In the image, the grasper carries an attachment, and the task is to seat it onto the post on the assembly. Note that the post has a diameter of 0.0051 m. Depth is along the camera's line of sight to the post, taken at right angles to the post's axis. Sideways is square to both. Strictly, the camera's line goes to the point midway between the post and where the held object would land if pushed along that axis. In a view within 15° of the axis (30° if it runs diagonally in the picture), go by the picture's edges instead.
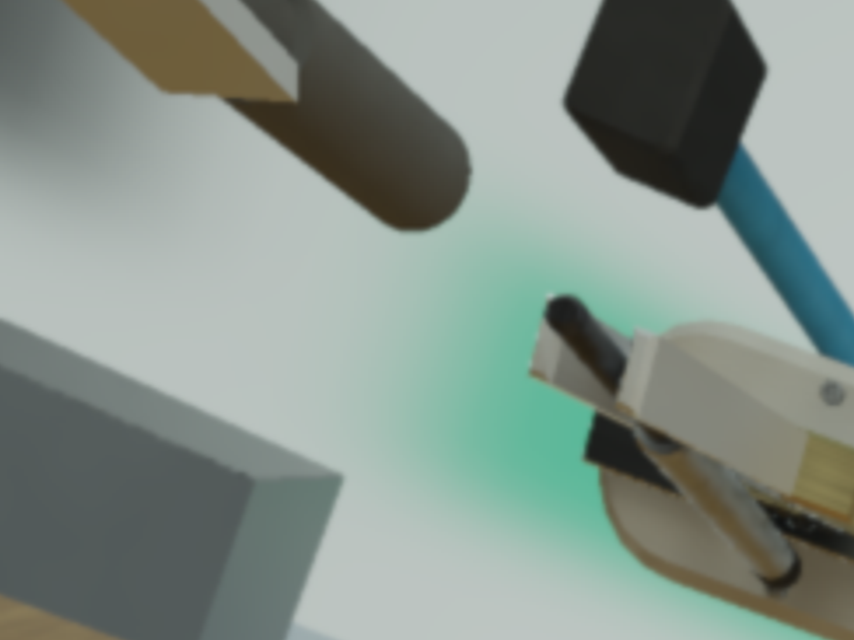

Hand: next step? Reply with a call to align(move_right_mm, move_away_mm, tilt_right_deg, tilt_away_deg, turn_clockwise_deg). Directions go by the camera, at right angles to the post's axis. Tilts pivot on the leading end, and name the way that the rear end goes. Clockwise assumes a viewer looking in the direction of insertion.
align(2.5, -5.8, 8, -7, 0)
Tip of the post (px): [563, 310]
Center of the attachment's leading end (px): [417, 175]
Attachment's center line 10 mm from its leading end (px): [336, 107]
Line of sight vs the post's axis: 34°
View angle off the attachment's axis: 47°
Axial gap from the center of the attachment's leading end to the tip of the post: 19.9 mm
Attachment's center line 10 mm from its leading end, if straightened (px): [357, 107]
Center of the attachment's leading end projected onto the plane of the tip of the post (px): [513, 283]
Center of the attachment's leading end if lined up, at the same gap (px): [476, 206]
